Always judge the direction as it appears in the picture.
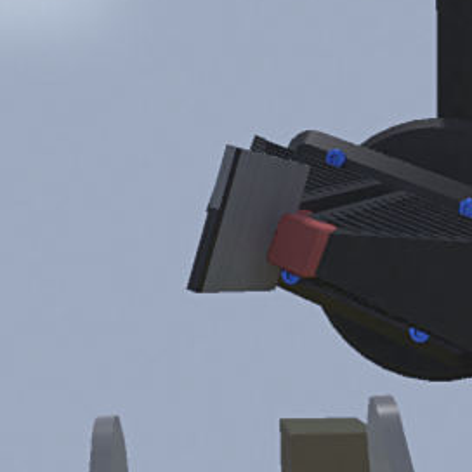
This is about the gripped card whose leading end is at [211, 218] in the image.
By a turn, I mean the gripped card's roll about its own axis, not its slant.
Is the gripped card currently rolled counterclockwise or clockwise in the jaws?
Counterclockwise
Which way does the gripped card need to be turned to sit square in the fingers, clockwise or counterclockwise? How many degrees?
Clockwise, 5 degrees
